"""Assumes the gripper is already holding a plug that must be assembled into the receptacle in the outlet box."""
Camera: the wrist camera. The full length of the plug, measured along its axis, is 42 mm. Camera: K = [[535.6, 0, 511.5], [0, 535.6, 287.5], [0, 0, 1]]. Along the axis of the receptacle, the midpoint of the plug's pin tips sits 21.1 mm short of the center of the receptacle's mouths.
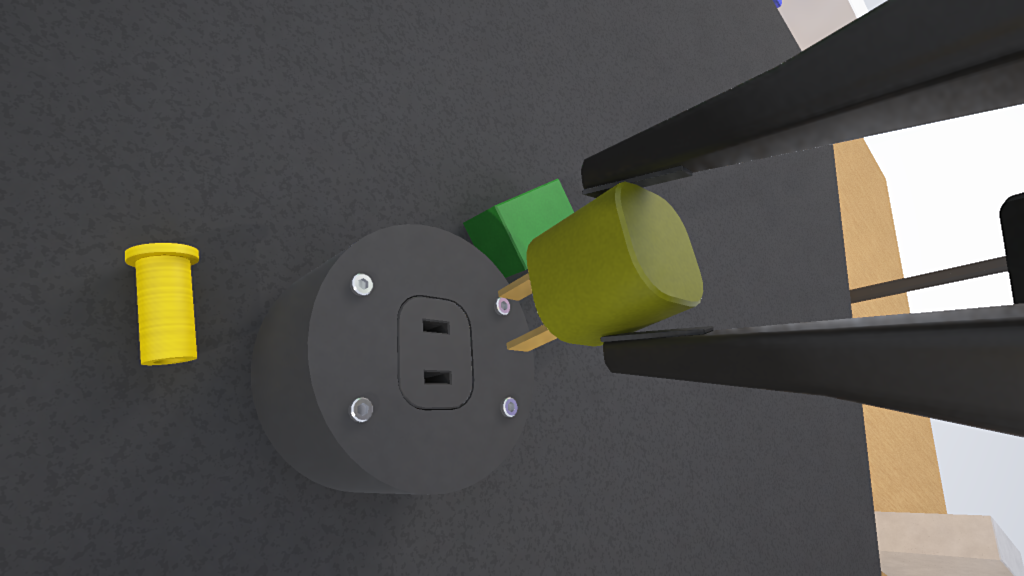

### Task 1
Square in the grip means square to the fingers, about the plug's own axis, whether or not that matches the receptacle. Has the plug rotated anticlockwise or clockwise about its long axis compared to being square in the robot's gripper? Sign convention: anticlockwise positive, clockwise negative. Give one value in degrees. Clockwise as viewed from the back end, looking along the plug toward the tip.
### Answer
-12
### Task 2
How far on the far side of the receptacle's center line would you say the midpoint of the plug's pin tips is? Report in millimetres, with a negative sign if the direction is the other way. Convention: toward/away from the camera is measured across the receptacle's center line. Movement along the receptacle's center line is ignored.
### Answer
6.9
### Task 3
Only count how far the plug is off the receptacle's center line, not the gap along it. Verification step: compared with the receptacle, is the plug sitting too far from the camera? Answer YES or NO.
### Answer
YES
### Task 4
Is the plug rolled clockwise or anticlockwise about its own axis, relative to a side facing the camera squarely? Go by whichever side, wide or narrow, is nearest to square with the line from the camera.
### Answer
Clockwise
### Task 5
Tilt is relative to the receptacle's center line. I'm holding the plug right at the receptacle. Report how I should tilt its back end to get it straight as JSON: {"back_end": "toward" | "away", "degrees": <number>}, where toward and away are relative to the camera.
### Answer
{"back_end": "toward", "degrees": 3}
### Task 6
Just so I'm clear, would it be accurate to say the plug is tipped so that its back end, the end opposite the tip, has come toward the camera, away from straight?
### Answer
No
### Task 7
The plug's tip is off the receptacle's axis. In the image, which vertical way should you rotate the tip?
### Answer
Up
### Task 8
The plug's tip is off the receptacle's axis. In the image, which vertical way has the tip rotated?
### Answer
Down
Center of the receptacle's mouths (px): (437, 351)
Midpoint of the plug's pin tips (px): (511, 321)
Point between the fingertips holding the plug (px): (598, 265)
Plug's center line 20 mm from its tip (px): (575, 288)
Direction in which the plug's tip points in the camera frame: [-0.66, 0.39, 0.64]
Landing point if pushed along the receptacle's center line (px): (456, 338)
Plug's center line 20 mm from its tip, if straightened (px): (577, 301)
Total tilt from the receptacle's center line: 9 degrees
